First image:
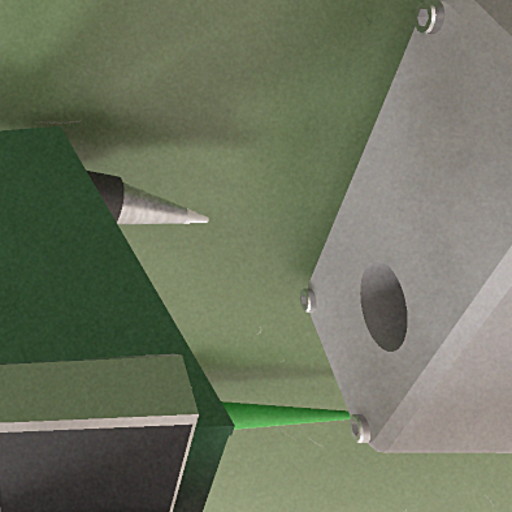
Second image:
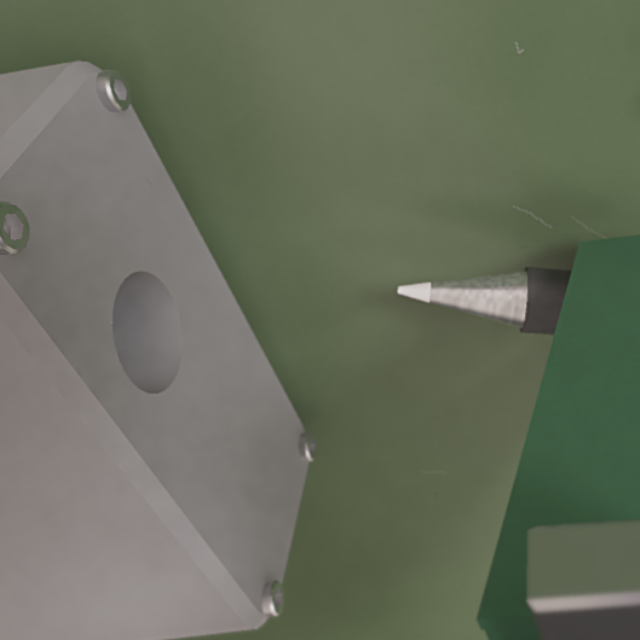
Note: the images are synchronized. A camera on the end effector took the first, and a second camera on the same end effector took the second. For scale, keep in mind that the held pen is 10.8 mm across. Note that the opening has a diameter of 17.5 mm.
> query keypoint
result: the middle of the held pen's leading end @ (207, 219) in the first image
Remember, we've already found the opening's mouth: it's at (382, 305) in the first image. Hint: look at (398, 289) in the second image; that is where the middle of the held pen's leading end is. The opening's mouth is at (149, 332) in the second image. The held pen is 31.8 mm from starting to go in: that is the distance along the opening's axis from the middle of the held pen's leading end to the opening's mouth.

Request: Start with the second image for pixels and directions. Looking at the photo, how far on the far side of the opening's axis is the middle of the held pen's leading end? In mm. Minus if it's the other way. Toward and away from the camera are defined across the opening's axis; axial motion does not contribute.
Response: 17.9
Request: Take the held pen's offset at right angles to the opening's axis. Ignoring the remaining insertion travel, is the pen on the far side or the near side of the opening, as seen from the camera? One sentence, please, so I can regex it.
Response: It is on the far side.
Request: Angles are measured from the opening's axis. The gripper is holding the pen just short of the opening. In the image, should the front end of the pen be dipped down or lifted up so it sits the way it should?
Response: down
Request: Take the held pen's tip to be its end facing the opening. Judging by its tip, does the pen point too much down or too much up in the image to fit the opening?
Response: up
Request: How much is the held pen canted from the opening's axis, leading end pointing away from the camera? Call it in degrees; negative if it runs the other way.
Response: -11
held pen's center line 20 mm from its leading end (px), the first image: (114, 202)
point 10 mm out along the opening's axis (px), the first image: (328, 306)
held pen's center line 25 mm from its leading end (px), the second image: (552, 301)
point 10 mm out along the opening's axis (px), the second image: (217, 322)
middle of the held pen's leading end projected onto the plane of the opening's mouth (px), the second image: (209, 318)
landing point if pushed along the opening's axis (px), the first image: (369, 214)
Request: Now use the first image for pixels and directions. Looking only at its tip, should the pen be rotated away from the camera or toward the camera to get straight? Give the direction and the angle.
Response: Toward the camera, 14°
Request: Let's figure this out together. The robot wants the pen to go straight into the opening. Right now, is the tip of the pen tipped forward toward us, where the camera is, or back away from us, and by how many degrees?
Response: Back away from us, 14 degrees.
